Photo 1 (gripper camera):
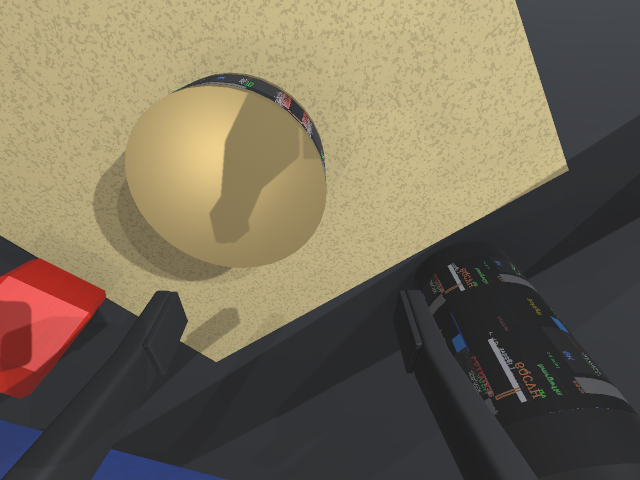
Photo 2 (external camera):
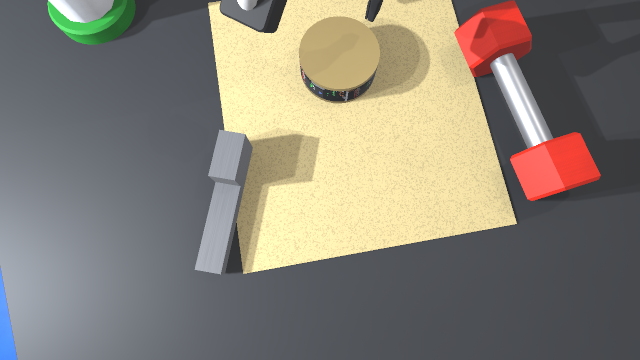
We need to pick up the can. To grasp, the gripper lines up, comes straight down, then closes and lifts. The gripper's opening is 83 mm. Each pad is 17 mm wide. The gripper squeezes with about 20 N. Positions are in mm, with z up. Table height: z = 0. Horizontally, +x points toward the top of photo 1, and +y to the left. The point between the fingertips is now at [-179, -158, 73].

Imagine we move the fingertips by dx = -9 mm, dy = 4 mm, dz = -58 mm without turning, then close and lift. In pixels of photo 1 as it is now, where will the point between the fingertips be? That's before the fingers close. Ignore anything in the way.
[290, 238]

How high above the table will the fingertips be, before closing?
15 mm

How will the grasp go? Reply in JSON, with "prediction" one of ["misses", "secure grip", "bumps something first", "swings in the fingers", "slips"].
{"prediction": "bumps something first"}

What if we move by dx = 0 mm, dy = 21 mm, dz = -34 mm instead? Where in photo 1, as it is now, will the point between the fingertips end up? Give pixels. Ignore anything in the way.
[250, 252]

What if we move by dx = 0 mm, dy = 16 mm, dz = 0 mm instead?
[248, 306]

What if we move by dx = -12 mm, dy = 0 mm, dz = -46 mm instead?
[297, 256]
